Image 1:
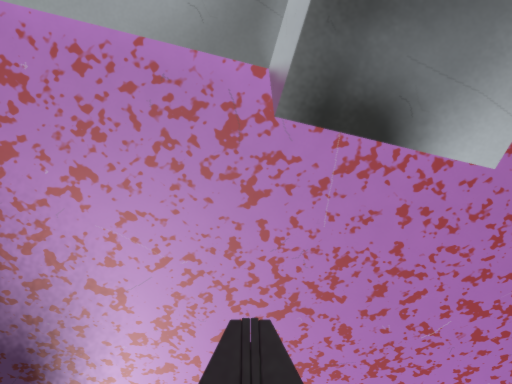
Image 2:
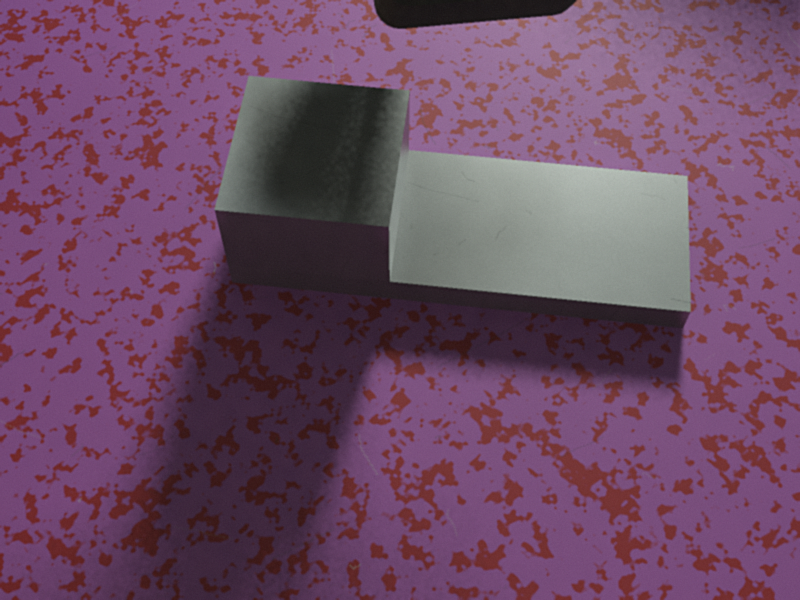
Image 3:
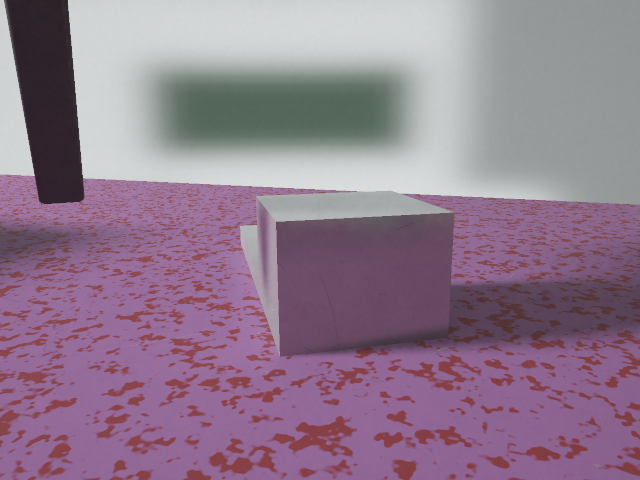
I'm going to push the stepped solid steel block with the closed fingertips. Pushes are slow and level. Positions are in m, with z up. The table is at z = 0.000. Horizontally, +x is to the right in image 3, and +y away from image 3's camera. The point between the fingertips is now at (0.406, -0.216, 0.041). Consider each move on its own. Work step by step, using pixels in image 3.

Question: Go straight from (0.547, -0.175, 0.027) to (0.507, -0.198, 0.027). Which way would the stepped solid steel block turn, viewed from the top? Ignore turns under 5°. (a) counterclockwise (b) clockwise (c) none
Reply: Center of mass: (327, 257)
Path: (475, 215) to (381, 228)
Looking along the push, its line passes 0.017 m left of the center of mass.
Pushing on the left turns it clockwise.
Answer: b

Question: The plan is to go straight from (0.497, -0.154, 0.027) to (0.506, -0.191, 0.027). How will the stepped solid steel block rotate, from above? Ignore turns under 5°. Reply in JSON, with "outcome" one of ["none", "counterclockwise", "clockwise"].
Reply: Center of mass: (327, 257)
Path: (347, 210) to (375, 226)
Looking along the push, its line passes 0.017 m left of the center of mass.
Pushing on the left turns it clockwise.
Answer: {"outcome": "clockwise"}

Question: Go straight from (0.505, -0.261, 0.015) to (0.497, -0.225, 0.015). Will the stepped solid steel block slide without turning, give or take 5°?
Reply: Center of mass: (327, 257)
Path: (404, 334) to (357, 286)
The line of the push goes through the center of mass.
That leaves almost no lever to turn it.
Answer: Yes

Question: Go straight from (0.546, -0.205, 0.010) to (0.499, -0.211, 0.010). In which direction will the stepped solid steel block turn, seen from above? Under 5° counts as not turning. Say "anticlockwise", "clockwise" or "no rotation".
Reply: Center of mass: (327, 257)
Path: (496, 280) to (361, 287)
Looking along the push, its line passes 0.024 m left of the center of mass.
Pushing on the left turns it clockwise.
Answer: clockwise

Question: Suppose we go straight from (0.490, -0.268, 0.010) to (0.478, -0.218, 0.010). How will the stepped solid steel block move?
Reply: Center of mass: (327, 257)
Path: (340, 368) to (297, 294)
Looking along the push, its line passes 0.016 m left of the center of mass.
Pushing on the left turns it clockwise.
Answer: It slides, and turns clockwise by about 10° (seen from above).
